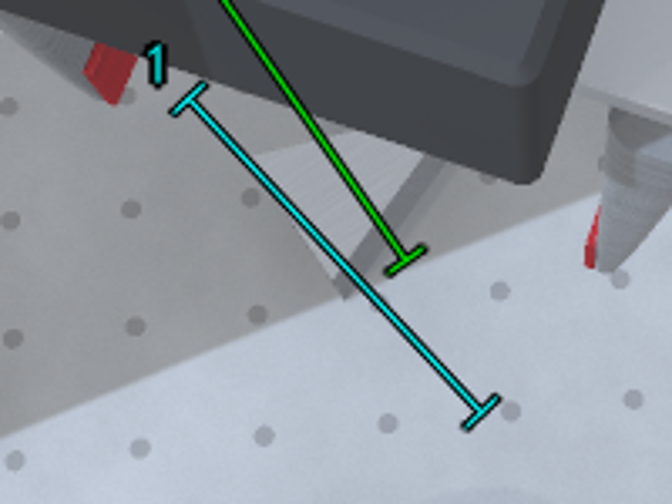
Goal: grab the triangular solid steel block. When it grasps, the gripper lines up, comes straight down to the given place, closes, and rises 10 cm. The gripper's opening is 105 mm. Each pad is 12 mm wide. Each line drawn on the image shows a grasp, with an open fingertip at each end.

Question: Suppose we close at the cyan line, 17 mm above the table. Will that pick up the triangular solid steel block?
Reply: Yes
